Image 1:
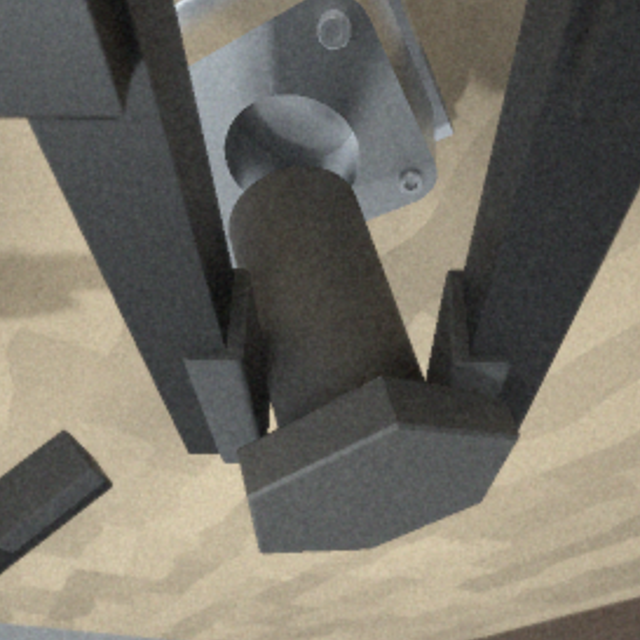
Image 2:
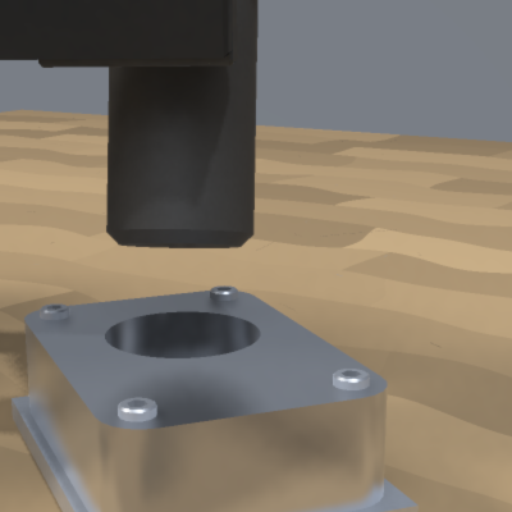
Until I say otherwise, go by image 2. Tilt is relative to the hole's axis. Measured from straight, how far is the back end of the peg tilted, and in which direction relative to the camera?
15°, away from the camera
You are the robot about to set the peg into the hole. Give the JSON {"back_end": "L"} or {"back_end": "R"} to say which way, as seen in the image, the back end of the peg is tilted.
{"back_end": "R"}
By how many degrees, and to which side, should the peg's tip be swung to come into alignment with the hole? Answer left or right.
2 degrees, right
